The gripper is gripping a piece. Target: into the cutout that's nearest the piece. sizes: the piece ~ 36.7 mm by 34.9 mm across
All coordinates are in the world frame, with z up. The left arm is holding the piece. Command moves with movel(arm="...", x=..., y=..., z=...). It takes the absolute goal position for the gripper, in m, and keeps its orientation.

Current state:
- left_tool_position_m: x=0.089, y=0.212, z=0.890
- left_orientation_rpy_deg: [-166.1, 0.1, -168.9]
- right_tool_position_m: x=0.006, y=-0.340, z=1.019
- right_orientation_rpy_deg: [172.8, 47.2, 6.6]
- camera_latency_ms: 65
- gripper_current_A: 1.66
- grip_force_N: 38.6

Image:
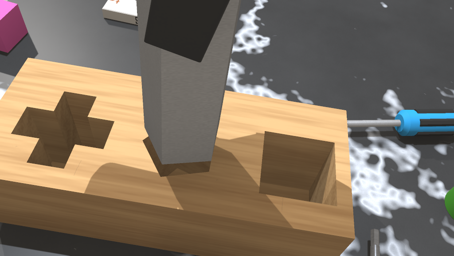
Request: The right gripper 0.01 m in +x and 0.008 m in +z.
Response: movel(arm="right", x=0.016, y=-0.340, z=1.027)
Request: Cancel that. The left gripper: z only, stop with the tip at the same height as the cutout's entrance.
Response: movel(arm="left", x=0.089, y=0.212, z=0.881)
